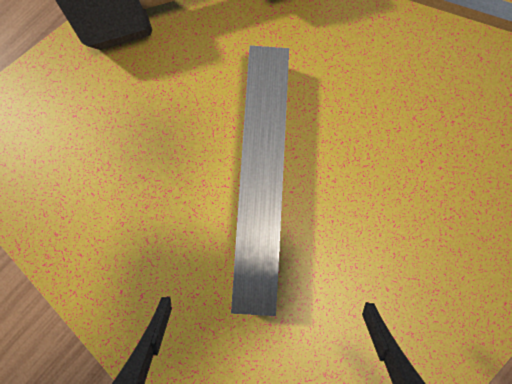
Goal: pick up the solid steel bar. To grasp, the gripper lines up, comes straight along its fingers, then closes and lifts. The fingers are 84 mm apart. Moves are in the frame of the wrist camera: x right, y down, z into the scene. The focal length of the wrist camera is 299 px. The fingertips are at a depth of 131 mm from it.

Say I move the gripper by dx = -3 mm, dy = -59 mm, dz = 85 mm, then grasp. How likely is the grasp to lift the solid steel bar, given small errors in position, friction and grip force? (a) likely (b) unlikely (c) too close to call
a
